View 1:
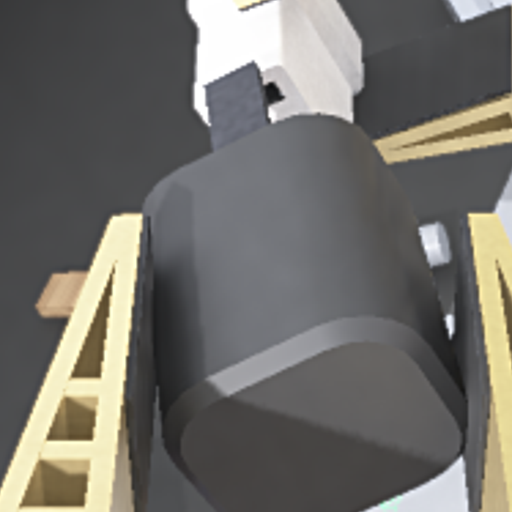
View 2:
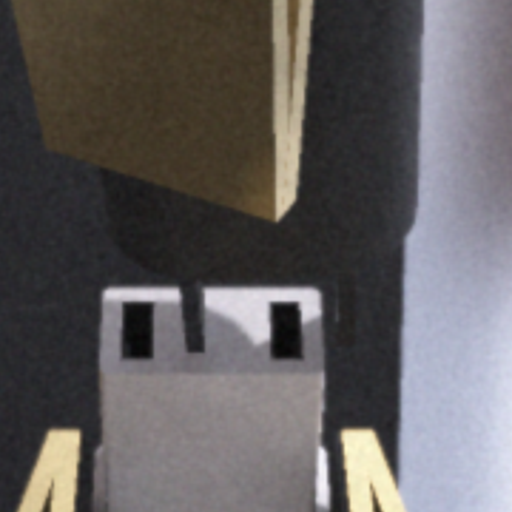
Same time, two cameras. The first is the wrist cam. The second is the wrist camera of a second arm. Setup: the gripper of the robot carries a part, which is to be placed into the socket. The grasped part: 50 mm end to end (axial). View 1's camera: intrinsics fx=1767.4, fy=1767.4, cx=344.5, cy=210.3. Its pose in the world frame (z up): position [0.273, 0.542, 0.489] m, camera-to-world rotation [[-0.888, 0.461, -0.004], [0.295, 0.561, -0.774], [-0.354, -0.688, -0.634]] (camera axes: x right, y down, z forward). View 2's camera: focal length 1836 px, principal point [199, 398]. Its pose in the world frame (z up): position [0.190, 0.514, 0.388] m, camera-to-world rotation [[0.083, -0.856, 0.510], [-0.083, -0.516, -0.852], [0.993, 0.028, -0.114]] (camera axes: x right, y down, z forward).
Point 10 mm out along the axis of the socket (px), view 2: [212, 238]
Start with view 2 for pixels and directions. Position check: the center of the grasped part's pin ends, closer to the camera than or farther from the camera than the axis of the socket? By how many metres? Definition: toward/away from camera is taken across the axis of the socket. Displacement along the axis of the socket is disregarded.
0.000 m
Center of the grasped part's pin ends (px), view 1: [258, 115]
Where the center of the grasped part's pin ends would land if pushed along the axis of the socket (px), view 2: [270, 332]
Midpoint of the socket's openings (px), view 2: [211, 330]
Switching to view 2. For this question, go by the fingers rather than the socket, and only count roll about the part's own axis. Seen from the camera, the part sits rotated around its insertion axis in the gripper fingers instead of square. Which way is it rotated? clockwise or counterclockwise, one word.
counterclockwise
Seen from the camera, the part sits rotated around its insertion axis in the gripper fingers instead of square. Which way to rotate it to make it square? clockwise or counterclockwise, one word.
clockwise
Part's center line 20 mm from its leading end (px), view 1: [281, 230]
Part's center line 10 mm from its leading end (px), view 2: [265, 241]
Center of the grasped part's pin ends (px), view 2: [270, 325]
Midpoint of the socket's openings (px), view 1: [277, 143]
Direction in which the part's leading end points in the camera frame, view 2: [0.07, 0.64, 0.76]
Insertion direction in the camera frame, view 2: [0.00, 0.72, 0.69]
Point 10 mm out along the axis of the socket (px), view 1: [276, 198]
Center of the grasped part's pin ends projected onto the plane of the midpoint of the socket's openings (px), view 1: [258, 110]
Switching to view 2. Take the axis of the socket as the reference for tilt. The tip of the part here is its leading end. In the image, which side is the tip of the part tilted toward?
Right
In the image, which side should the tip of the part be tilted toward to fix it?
Left
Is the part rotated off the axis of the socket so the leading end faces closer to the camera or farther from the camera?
Farther
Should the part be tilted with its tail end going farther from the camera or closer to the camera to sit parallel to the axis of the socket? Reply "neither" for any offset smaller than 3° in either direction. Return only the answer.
Farther
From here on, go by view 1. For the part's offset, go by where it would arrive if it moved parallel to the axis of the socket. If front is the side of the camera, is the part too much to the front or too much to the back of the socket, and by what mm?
Too much to the front, 5 mm.
